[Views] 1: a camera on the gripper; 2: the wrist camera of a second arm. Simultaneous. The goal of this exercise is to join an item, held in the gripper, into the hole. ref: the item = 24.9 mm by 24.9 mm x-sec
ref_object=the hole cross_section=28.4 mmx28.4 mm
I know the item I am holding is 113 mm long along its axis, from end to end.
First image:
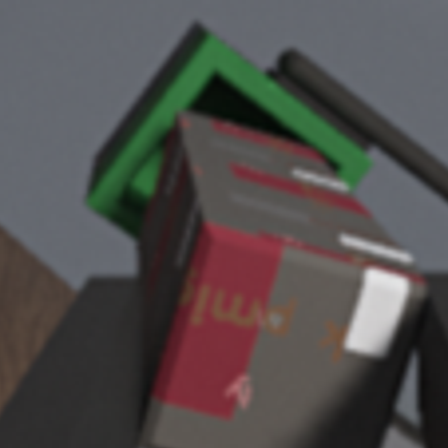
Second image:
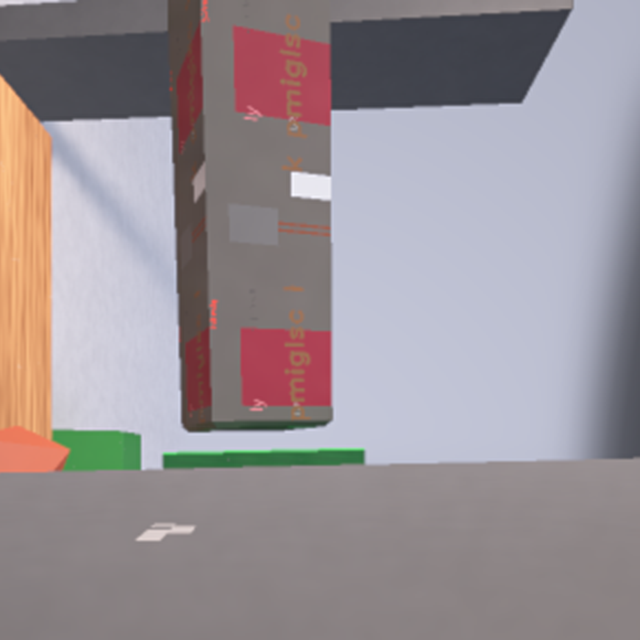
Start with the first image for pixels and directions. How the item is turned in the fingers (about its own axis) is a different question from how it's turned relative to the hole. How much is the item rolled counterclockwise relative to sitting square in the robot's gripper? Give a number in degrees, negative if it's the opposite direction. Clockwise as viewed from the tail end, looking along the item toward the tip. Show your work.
Across its tip, its midline runs from (163, 178) to (285, 214)
Square in the fingers, that would run from (160, 198) to (288, 194)
So it's rolled about 18° clockwise
Answer: -18
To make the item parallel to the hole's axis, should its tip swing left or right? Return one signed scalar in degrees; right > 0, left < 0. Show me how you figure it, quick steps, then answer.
Tip at (224, 196)
50 mm back along its center line: (244, 251)
If it were straight, that would be at (244, 251)
The difference has a component of 0.0 px left
At about 6.95 px/mm, that's 0.0 / 6.95 = 0.0 mm
Its tail end leans asin(0.0 / 50) = 0° that way
Answer: 0
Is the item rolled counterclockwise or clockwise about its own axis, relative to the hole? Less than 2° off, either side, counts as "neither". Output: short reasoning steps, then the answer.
Across its tip, its midline runs from (163, 178) to (285, 214)
Matched to the hole, that would run from (173, 158) to (275, 234)
So it's rolled about 20° counterclockwise
Answer: Counterclockwise
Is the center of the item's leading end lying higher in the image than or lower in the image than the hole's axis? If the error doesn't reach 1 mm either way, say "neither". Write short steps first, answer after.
Tip at (224, 196), hole at (230, 183)
Gap along the axis ≈ 4.4 mm
Pushed straight in, it lands at (223, 192)
Its miss has a component of 8.8 px down in the image
Scale that way ≈ 5.55 px/mm
Offset = 8.8 / 5.55 = 1.6 mm
Answer: Lower
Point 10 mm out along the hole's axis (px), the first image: (233, 192)
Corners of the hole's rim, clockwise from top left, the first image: (214, 71), (341, 167), (245, 292), (118, 199)
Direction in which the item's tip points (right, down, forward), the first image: [-0.10, -0.24, 0.96]
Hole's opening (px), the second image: (263, 450)
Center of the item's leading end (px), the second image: (253, 429)
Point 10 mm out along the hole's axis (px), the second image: (262, 402)
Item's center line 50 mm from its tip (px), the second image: (247, 179)
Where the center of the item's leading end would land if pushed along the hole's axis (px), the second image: (253, 450)
